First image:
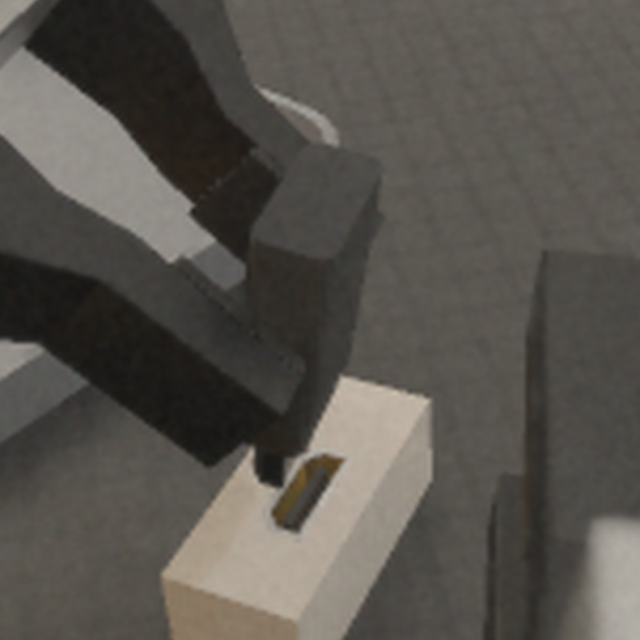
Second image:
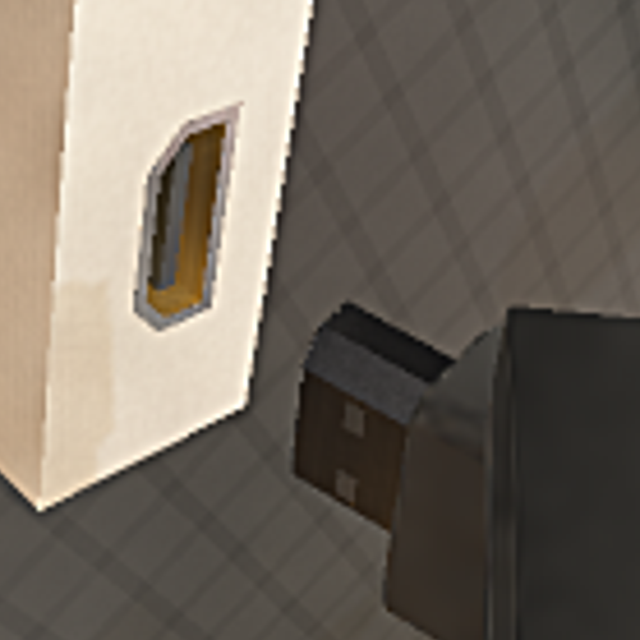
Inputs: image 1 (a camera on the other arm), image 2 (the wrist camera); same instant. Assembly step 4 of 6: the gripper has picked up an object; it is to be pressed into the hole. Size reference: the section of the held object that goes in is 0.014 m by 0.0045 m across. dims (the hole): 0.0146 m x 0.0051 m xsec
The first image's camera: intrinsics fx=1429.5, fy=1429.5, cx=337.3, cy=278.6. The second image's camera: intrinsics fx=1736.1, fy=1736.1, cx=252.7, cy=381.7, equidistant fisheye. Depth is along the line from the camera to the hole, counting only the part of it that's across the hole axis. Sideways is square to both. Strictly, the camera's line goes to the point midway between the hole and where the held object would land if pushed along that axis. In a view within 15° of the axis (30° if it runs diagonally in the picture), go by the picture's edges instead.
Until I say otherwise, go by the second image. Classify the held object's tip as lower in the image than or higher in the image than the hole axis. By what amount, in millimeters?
lower, 3.2 mm

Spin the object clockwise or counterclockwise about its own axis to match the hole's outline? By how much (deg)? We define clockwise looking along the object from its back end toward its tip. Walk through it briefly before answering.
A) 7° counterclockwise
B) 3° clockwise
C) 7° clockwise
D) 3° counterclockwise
Across its tip, its midline runs from x=293, y=420 to x=336, y=379
Matched to the hole, that would run from x=294, y=417 to x=335, y=382
So it's rolled about 7° counterclockwise
=> C

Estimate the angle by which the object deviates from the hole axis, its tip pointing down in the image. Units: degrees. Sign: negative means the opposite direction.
9

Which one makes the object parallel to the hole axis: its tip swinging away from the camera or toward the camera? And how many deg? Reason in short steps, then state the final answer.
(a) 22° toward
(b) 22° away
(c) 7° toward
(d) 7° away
If it were straight, the object would be seen about 62° from end-on
It's seen about 69° from end-on
Its back end leans 69 - 62 = 7° away from the camera, so its tip points toward the camera
=> d

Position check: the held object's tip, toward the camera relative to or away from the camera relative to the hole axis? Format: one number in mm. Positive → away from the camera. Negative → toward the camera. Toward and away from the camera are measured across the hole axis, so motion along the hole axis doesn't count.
4.4

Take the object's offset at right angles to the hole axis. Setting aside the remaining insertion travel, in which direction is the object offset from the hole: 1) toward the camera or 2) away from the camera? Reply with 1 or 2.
2
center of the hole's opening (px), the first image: x=304, y=490
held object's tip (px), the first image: x=282, y=446
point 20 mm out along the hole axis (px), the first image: x=293, y=375
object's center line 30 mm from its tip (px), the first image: x=310, y=261
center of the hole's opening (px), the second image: x=183, y=226
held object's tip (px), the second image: x=315, y=399
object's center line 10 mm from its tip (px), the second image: x=449, y=477
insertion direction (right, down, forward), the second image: [-0.66, -0.56, 0.50]
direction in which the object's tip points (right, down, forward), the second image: [-0.79, -0.46, 0.40]
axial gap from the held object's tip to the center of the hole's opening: 12.9 mm
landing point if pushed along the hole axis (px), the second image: x=181, y=289
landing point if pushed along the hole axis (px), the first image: x=290, y=519
